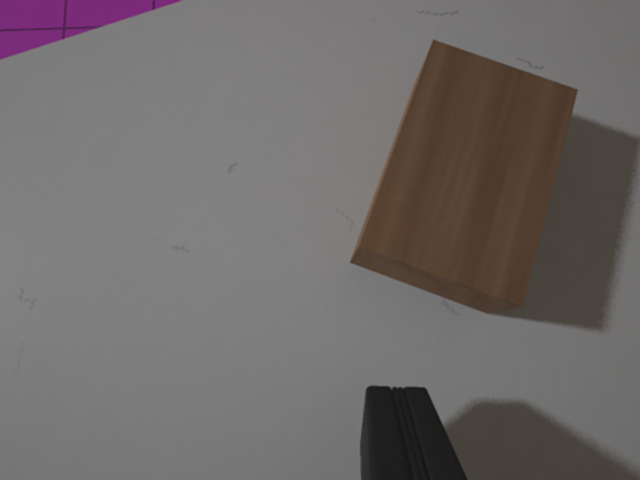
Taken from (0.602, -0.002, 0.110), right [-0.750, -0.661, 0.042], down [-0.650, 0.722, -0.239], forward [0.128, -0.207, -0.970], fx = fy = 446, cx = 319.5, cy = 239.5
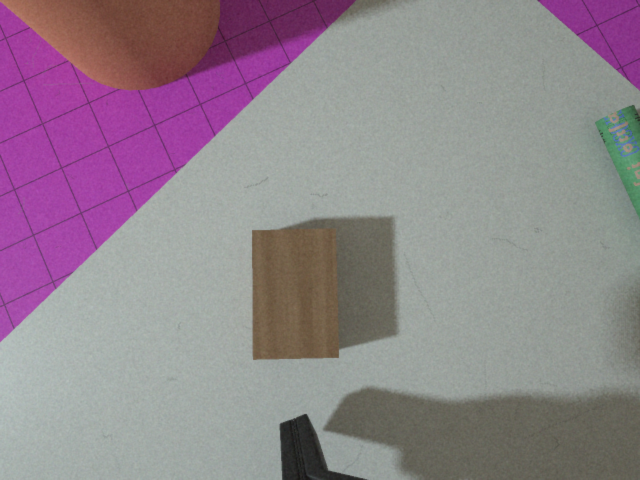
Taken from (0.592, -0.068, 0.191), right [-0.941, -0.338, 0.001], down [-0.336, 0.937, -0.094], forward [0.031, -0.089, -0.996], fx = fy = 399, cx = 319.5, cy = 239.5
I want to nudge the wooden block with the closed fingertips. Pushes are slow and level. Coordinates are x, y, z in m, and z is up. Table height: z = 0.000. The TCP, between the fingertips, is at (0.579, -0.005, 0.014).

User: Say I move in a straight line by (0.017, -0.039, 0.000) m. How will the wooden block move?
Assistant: It slides along with almost no turn.
